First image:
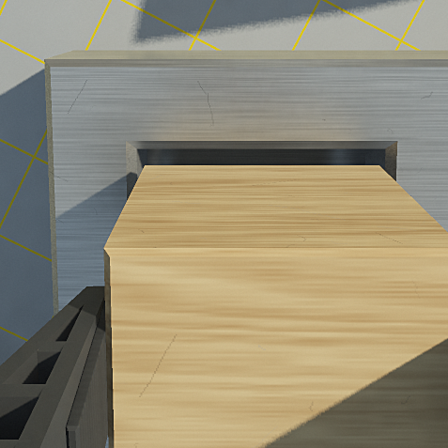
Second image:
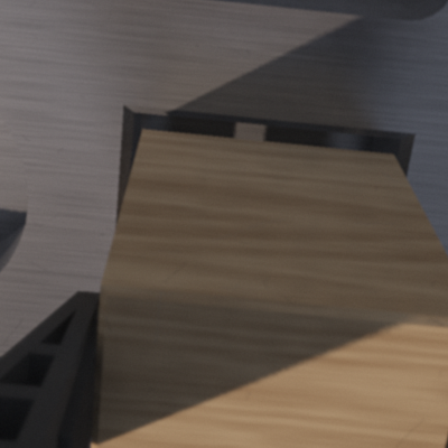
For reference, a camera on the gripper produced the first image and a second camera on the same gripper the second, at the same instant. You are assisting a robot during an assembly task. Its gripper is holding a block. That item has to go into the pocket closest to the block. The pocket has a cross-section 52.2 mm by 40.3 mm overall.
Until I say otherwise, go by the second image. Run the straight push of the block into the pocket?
Yes. It's lined up and straight, so slide it straight in.
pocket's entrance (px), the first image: (260, 244)
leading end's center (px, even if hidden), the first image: (261, 248)
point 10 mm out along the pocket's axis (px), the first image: (263, 259)
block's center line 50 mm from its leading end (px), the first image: (278, 354)
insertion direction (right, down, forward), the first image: [0.00, -0.16, 0.99]
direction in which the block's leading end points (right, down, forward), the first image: [0.00, -0.15, 0.99]
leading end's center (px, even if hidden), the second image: (256, 224)
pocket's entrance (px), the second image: (256, 222)
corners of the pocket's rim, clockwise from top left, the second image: (133, 115), (403, 142), (367, 320), (120, 296)
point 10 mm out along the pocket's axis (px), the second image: (258, 246)
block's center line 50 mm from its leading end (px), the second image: (271, 387)
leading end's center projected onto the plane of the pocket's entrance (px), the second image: (256, 220)
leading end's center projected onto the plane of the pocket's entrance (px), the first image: (260, 246)
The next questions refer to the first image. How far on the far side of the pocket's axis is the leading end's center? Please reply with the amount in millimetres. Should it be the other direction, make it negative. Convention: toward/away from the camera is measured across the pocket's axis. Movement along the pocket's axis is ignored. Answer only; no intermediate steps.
+0.5
